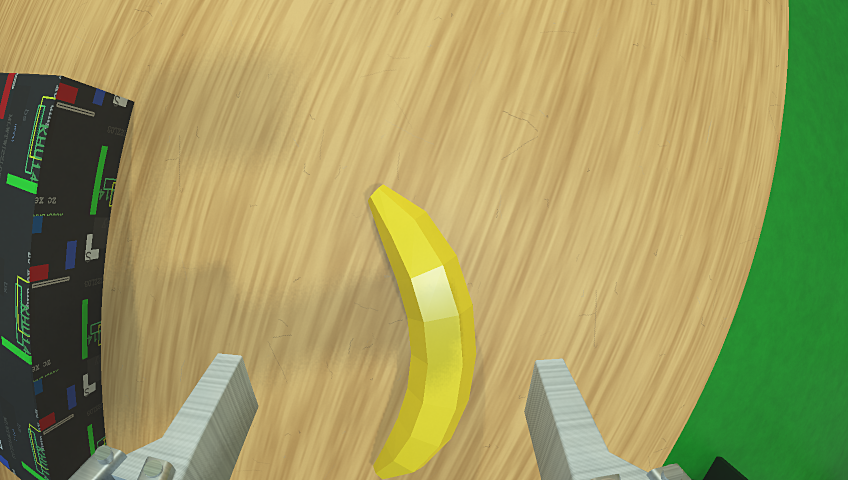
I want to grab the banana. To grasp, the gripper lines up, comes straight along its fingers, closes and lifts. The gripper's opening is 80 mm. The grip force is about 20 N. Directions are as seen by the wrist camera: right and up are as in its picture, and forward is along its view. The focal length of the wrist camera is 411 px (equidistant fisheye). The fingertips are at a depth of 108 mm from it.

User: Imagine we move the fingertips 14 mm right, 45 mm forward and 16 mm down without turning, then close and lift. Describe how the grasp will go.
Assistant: The fingers miss it, and close on air.

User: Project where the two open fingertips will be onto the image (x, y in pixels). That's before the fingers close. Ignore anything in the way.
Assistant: [331, 385] and [533, 384]
